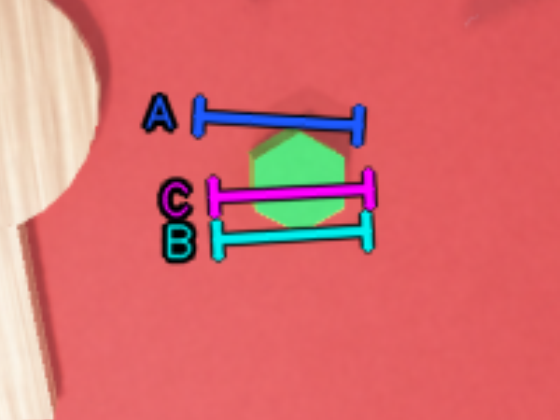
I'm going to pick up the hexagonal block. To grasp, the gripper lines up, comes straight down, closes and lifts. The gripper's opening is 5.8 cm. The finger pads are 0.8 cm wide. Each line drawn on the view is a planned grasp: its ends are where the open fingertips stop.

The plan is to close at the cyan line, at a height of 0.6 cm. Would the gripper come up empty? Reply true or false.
true
